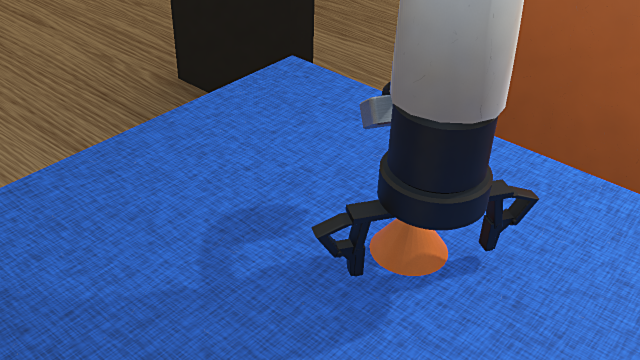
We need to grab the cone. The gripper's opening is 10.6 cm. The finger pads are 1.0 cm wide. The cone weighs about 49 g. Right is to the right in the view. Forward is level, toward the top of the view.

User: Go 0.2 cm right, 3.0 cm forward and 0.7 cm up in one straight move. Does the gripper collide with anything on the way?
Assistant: No.
